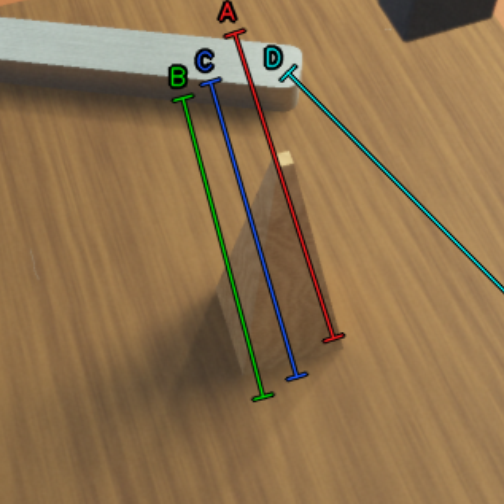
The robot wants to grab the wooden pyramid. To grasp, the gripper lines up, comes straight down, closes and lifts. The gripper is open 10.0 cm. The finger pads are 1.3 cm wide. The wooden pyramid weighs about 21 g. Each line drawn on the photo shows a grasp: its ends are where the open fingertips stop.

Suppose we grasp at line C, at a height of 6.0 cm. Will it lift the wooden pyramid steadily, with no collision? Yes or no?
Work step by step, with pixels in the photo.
Open fingertips: [210, 82] and [296, 376]
Way in: clear.
The fingers overlap it by 2.0 cm from their tips.
Width at the pads: 1.1 cm
Once gripped, the pads press on it about 10° from head-on.
Weight: about 21 g
Center of mass: [279, 281], 0.4 cm horizontally from the middle of where it's gripped
The pads can hold that.
Answer: Yes
